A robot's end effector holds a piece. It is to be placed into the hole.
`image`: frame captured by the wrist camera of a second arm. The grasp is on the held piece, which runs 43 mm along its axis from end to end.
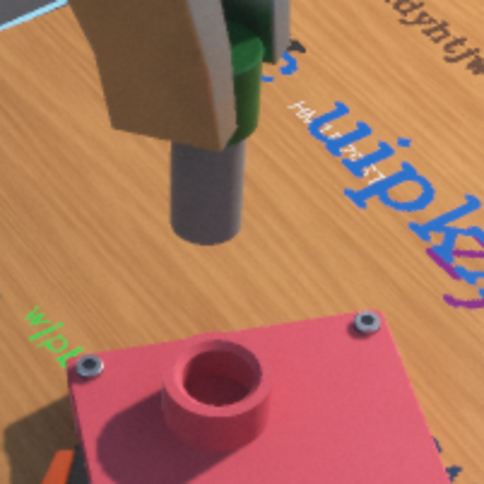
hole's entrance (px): (217, 373)
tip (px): (206, 221)
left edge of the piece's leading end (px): (170, 220)
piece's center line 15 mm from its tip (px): (207, 164)
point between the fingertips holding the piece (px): (203, 83)
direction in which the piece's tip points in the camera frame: [-0.04, 0.66, 0.75]
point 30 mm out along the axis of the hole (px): (220, 284)
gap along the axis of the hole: 43.7 mm
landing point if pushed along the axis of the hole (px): (203, 356)

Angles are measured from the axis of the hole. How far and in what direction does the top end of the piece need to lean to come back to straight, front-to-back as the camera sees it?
4° toward the camera

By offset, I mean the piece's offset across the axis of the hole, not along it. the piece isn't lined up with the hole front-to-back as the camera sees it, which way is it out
back, away from the camera

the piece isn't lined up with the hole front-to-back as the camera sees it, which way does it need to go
forward, toward the camera
